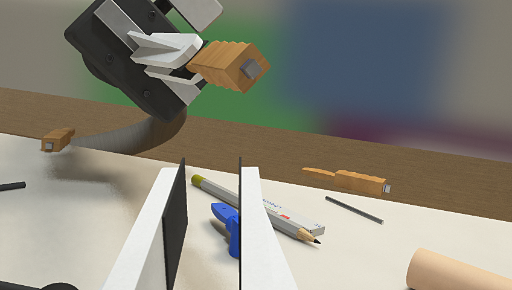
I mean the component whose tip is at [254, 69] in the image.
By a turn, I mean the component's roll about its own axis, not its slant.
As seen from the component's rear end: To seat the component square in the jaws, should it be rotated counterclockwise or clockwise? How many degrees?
2 deg clockwise
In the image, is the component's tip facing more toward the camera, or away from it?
Toward
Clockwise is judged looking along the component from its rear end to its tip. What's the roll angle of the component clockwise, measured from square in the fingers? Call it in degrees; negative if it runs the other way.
-2
